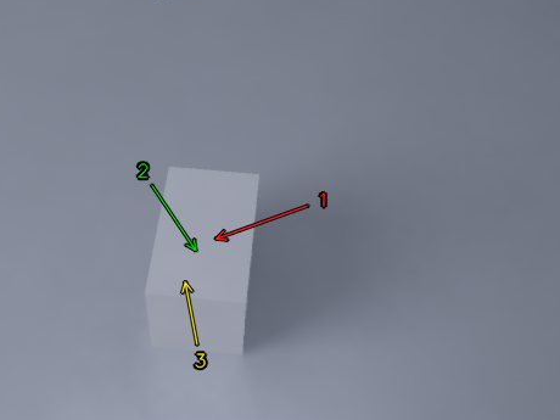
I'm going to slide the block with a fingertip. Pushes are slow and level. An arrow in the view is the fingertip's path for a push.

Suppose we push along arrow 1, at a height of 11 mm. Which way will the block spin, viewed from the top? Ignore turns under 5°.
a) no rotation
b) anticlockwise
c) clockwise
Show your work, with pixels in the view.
The push goes from [307, 205] to [216, 238].
In the view, it goes mostly left.
The center of mass is at [205, 260]. Projected to the push's height, it's at [205, 274].
The push's line passes above the center of mass.
Pushing left, above the center of mass, turns it counterclockwise.
Answer: b
